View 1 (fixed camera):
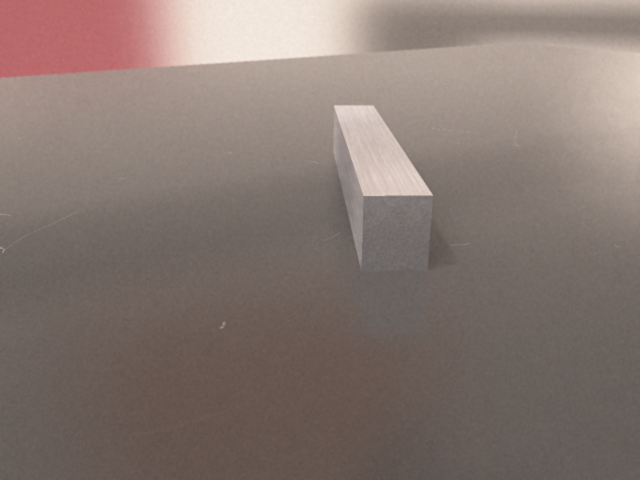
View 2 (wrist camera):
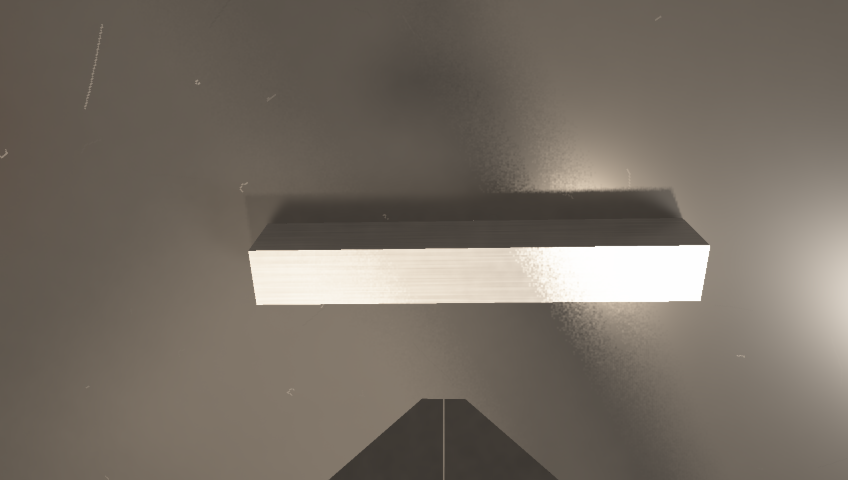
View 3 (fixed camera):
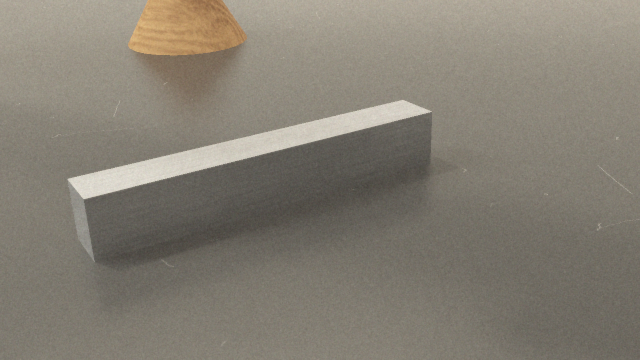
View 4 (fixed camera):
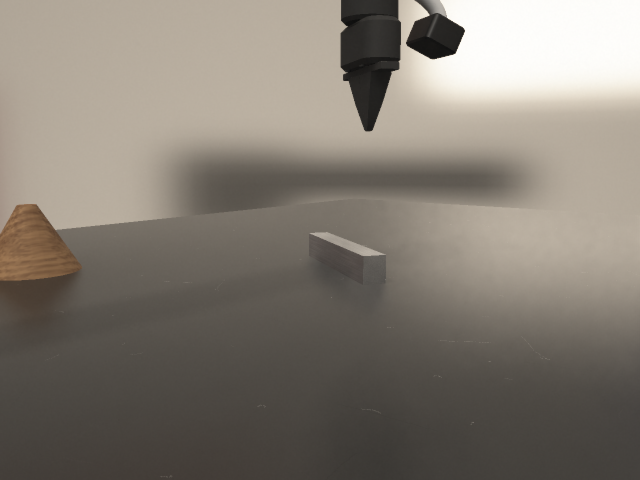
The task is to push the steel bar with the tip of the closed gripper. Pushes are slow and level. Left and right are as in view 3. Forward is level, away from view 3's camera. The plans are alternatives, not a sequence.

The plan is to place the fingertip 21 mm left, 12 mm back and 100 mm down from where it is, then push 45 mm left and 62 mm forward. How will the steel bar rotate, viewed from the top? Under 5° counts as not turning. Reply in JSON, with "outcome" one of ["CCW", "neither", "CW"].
{"outcome": "CW"}

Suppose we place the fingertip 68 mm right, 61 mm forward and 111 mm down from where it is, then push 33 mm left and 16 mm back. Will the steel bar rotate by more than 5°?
No

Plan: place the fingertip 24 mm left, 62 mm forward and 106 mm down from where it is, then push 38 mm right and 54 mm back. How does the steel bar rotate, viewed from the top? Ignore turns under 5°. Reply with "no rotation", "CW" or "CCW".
CW

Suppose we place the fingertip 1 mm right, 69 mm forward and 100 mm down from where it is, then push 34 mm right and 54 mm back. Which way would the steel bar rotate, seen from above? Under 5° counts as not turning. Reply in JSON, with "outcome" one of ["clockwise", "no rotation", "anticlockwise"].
{"outcome": "clockwise"}

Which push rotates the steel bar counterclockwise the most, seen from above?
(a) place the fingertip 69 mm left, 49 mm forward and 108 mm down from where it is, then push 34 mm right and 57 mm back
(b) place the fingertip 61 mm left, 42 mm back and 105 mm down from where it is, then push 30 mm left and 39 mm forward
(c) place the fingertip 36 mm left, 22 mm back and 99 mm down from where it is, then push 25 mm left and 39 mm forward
(a)
